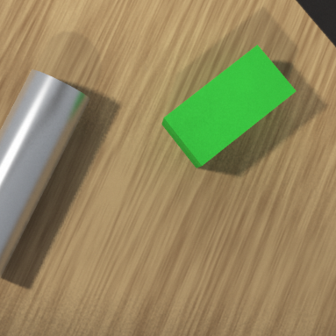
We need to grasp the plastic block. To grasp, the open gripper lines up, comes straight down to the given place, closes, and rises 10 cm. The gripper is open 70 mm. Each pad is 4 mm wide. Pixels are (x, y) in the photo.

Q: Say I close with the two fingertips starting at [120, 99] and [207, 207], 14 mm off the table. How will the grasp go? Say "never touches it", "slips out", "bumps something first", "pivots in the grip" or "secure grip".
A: never touches it
